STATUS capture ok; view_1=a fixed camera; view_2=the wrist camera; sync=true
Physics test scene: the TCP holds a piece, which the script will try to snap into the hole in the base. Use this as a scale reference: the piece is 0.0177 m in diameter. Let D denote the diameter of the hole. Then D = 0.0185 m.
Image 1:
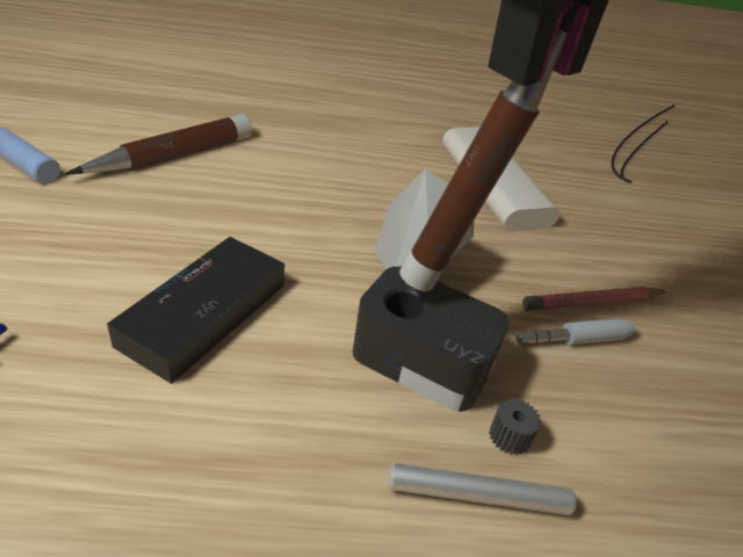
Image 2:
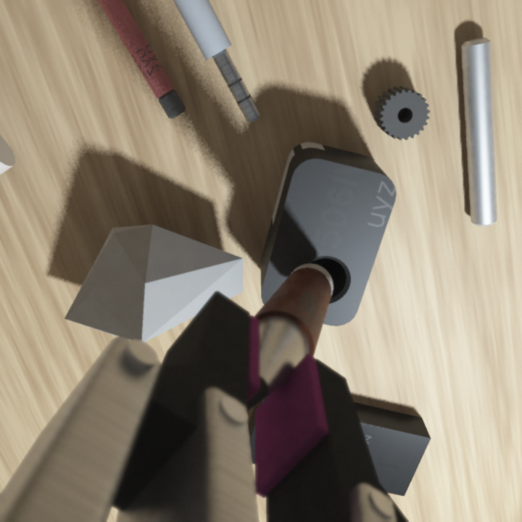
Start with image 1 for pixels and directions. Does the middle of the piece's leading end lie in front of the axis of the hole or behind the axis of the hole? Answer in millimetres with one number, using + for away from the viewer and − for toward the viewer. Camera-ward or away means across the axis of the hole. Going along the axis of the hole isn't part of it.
6

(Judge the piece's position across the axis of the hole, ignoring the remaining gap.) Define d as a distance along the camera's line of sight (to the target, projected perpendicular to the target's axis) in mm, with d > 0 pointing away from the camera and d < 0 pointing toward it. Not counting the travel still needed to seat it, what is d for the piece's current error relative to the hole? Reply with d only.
6

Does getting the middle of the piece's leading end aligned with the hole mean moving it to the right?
No

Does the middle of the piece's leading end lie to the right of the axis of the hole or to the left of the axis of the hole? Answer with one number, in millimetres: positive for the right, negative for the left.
3

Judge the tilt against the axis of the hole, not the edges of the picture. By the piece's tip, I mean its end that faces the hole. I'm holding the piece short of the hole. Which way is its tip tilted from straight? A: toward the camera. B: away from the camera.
A

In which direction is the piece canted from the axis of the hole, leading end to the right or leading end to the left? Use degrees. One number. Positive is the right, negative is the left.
-15

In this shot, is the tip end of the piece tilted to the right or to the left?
It's tilted to the left.

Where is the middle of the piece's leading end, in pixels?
(415, 280)

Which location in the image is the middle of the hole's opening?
(405, 302)

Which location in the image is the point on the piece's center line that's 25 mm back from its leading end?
(439, 238)

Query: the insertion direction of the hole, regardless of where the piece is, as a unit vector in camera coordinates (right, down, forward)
[-0.12, 0.75, 0.65]

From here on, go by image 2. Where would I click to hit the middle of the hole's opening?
(324, 280)

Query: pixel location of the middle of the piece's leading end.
(310, 285)

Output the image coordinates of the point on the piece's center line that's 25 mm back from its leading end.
(304, 296)

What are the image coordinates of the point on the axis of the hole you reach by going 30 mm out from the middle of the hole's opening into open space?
(333, 313)

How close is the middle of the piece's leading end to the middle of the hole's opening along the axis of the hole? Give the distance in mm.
10 mm

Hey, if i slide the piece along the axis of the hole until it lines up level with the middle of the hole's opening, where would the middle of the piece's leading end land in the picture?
(308, 275)

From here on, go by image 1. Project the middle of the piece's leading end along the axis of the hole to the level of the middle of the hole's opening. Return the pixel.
(412, 295)
